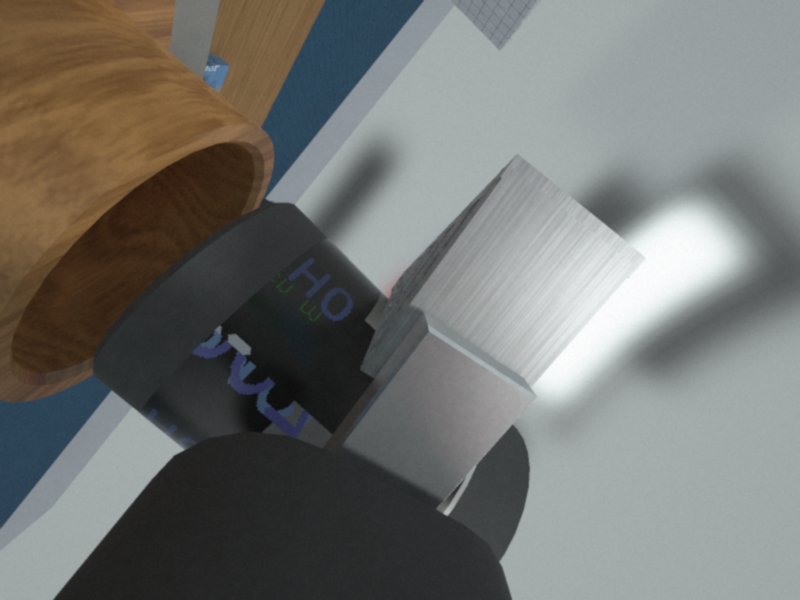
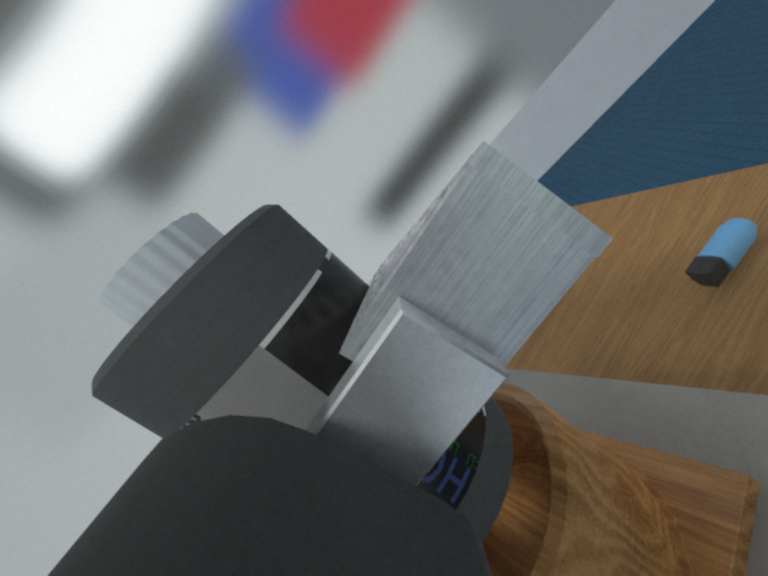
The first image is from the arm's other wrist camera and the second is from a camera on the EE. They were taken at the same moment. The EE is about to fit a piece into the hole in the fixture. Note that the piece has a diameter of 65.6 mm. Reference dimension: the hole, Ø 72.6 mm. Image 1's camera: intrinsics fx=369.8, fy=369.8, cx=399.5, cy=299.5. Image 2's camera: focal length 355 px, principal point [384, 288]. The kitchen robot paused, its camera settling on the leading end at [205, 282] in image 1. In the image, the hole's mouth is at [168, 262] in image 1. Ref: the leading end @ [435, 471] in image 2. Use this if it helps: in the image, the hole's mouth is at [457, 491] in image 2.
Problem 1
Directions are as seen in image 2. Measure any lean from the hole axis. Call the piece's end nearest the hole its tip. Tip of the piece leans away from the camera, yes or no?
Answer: Yes

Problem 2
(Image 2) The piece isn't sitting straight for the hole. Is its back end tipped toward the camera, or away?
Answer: Toward

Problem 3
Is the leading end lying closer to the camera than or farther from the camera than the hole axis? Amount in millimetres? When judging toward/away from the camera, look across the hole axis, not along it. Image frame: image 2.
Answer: Farther, 3 mm

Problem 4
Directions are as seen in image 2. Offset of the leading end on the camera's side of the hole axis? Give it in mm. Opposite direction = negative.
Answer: -3

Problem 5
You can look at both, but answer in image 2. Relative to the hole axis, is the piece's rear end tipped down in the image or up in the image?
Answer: Up

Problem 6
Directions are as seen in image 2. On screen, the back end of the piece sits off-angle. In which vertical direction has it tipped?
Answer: Up

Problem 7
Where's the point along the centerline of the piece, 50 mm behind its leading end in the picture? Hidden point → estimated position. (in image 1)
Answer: [335, 400]

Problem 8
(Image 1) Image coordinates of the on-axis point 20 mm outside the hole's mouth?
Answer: [232, 308]

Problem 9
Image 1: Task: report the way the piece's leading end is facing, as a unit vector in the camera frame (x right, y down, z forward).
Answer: [-0.69, -0.70, -0.16]

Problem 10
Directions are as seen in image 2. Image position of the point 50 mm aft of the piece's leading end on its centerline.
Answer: [328, 390]

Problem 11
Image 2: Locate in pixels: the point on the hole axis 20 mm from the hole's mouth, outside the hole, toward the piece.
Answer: [413, 464]

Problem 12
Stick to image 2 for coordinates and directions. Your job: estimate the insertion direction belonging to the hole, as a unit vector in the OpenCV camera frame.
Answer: [0.78, 0.58, 0.22]

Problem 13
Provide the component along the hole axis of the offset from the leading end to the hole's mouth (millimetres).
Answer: 9 mm

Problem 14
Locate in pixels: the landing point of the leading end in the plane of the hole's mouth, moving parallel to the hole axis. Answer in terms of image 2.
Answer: [455, 483]

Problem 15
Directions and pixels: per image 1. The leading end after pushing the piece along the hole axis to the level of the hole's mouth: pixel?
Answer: [175, 260]

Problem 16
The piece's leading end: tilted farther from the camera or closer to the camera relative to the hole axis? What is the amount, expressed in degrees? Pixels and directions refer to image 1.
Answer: Closer, 1°
